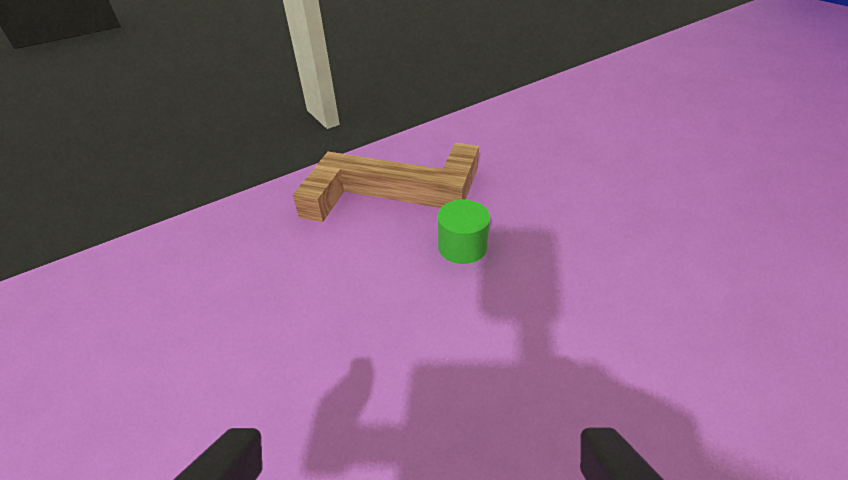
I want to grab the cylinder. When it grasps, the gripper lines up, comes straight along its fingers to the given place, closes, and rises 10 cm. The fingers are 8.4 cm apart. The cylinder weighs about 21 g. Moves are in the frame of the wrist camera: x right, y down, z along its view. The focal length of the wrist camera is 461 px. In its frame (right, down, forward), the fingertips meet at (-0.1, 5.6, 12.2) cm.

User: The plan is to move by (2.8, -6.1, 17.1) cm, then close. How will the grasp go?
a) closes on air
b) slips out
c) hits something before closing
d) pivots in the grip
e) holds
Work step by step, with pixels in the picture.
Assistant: Open fingertips: (399, 232) and (532, 230)
Their height above the table: 1.9 cm
Way in: clear.
The fingers overlap it by 1.2 cm from their tips.
Width at the pads: 3.1 cm
Once gripped, the pads press on it about 15° from head-on.
Weight: about 21 g
Center of mass: (463, 231)
The pads can hold that.
Answer: e
